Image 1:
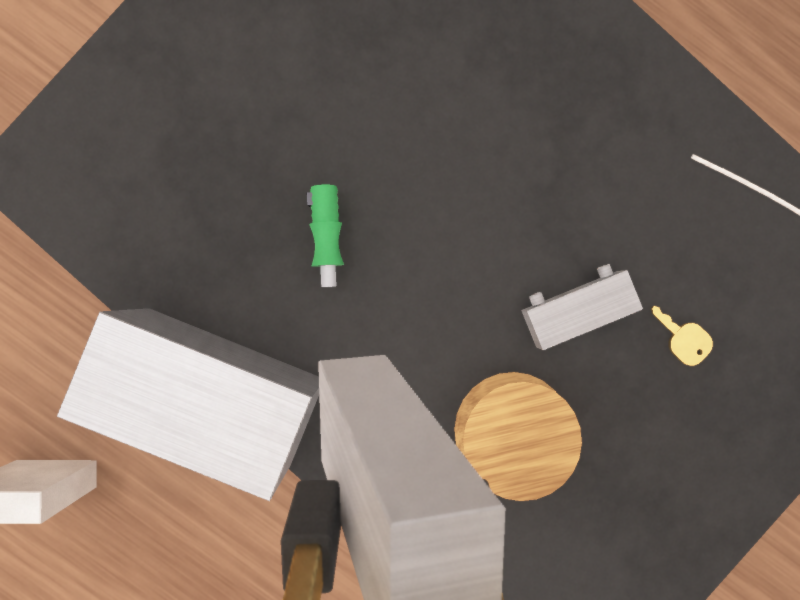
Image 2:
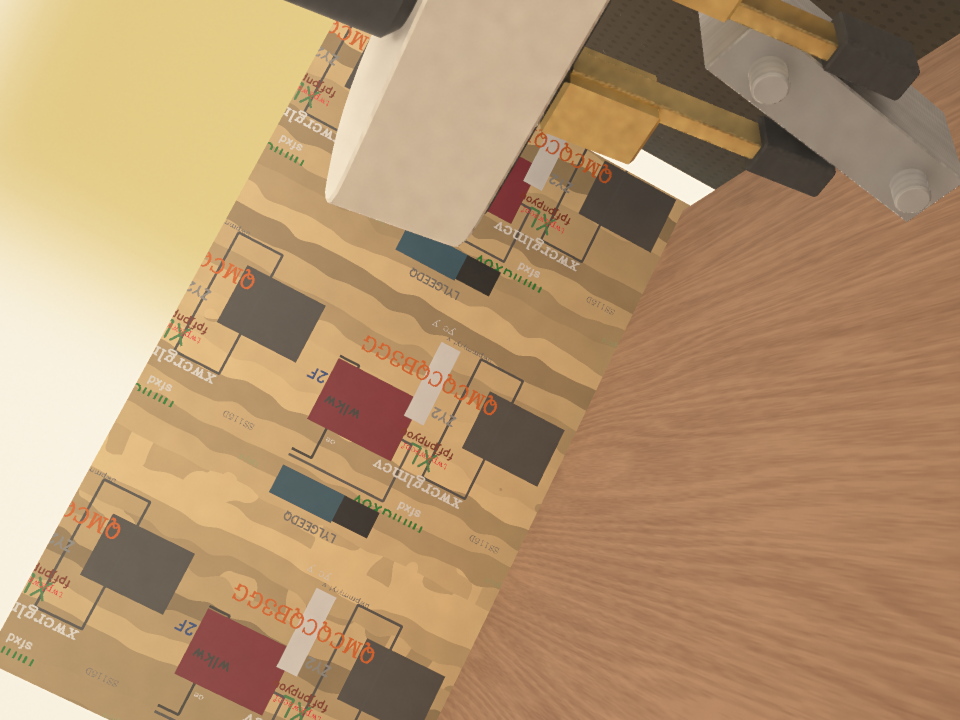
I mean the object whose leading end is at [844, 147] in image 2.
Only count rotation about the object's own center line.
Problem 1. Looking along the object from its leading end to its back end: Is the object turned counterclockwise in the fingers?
No
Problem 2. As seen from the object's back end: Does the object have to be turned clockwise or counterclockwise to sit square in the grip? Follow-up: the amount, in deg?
15° clockwise
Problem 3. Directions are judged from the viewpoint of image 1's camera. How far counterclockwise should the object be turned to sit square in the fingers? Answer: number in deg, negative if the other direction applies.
-15
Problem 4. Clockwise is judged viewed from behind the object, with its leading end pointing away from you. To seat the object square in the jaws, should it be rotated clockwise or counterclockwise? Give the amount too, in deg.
15° clockwise
